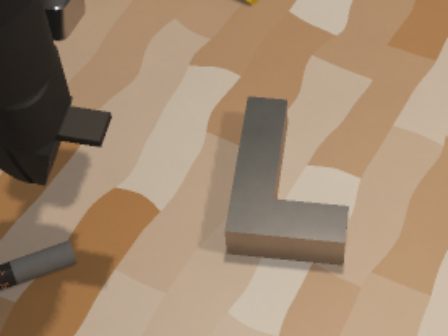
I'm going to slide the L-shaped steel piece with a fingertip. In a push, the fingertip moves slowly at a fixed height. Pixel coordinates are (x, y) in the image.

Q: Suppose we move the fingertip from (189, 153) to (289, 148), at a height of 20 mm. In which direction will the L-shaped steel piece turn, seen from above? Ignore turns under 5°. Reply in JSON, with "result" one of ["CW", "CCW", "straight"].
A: {"result": "CW"}
